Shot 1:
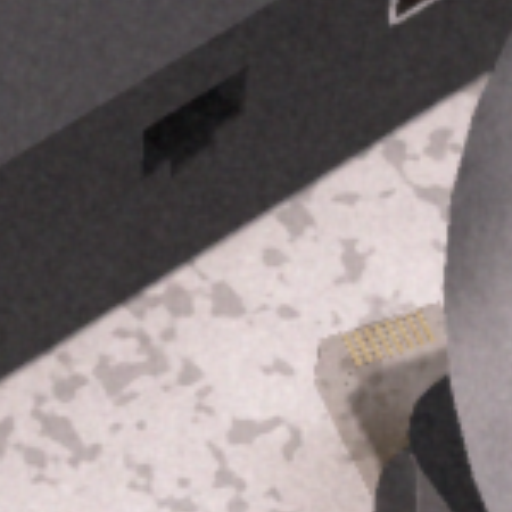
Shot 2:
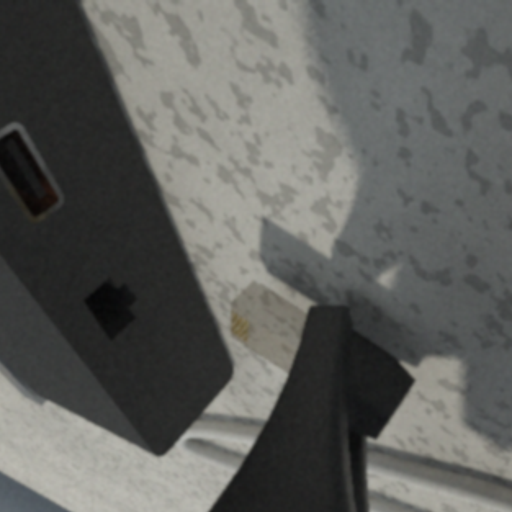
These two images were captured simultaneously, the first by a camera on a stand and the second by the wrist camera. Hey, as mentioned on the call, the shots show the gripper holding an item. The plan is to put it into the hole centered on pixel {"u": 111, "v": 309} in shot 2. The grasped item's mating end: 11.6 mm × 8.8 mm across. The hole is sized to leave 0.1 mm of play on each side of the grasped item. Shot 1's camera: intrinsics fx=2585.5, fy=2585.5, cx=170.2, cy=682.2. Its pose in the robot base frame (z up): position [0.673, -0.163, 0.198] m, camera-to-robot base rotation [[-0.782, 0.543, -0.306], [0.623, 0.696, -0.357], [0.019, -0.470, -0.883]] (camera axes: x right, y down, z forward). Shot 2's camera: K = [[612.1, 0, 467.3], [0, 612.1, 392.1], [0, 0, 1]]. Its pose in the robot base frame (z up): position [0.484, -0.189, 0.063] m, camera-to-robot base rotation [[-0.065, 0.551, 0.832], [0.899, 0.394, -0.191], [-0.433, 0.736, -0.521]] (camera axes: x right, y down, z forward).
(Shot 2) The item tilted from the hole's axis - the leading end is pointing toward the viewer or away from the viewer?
toward

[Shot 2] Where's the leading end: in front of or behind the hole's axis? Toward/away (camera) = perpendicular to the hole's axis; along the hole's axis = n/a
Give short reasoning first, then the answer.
Shot 2: leading end at [241, 308], hole at [111, 309]
Shot 1: leading end at [375, 341], hole at [195, 123]
Let g be the gap along the axis, d the offset away from shot 2's camera, and s the offset downward in shot 2
s ≈ -10.2 mm
In shot 2 it looks 18.2 mm out along the axis: 0.75 g + 0.66 d + 0.03 s = 18.2
In shot 1 it looks 2.5 mm across the axis (down is positive): 1.0 d - 0.02 s = 2.5
Solving: g = 22.7 mm, d = 2.3 mm
=> behind

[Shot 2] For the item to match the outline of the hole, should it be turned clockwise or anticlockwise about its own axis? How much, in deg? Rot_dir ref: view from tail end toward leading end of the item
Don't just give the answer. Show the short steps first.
Across its leading end, its midline runs from [225, 324] to [255, 293]
Matched to the hole, that would run from [225, 324] to [255, 293]
So it's rolled about 0°
=> 0°

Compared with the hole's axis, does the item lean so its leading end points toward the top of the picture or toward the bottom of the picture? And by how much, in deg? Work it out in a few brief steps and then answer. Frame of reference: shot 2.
Leading end at [241, 308]
30 mm back along its center line: [376, 397]
If it were straight, that would be at [381, 370]
The difference has a component of 25.1 px toward the bottom of the picture
At about 5.48 px/mm, that's 25.1 / 5.48 = 4.6 mm
Its tail end leans asin(4.6 / 30) = 9° that way, so its leading end points toward the top of the picture
=> up, 9°

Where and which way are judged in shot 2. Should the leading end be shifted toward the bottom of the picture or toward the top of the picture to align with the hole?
down

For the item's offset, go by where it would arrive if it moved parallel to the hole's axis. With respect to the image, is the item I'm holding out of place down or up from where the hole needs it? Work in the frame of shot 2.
up

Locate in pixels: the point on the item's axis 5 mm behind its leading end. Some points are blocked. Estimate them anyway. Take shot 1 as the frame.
[398, 385]

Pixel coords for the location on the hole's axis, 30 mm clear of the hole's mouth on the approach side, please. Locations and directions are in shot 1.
[419, 344]

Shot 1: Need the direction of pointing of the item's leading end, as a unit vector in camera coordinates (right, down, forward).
[-0.36, -0.82, 0.45]

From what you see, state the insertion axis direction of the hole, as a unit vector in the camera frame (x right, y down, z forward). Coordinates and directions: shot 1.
[-0.62, -0.70, 0.36]

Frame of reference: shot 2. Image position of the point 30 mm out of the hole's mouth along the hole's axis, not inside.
[243, 371]

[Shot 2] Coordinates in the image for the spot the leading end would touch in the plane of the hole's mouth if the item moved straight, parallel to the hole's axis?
[143, 265]

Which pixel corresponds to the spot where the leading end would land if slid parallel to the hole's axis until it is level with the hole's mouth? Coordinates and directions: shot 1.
[215, 182]
